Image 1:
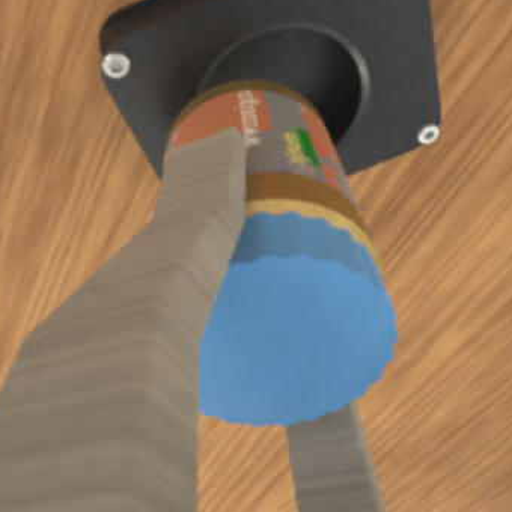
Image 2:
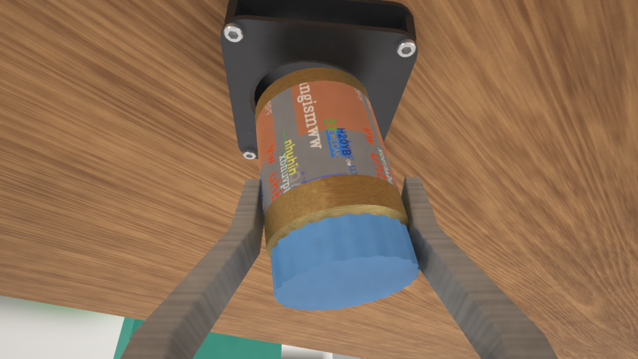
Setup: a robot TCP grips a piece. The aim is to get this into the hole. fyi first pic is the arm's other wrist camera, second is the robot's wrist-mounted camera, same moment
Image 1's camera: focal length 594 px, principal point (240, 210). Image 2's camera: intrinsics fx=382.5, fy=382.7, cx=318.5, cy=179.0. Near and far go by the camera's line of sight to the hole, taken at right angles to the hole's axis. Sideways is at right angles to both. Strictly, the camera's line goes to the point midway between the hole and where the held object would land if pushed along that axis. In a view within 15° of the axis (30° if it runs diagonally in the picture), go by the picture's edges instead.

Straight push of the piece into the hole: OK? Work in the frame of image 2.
No. Swing the piece's tail end 10° to the left and 5° further from the camera, pivoting on its leading end. Move the piece 14 mm further from the camera. Then guide it straight in.

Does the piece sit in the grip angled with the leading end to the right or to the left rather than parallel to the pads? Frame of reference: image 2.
left
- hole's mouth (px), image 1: (283, 109)
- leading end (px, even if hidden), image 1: (247, 154)
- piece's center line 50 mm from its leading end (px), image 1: (265, 272)
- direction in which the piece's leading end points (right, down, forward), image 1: [-0.07, -0.56, 0.83]
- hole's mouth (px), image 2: (309, 106)
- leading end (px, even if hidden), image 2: (312, 110)
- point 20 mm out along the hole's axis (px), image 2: (307, 143)
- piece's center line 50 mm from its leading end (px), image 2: (334, 222)
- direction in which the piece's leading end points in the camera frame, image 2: [-0.15, -0.81, 0.56]
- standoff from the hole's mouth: 14 mm
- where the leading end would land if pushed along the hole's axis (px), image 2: (313, 83)
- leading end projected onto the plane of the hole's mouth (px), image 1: (236, 125)

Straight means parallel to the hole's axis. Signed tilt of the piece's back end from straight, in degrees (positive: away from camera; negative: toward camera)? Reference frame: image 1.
-10°

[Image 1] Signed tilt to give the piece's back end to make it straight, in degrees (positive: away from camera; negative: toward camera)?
+10°

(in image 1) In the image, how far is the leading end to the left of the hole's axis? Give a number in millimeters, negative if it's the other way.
14
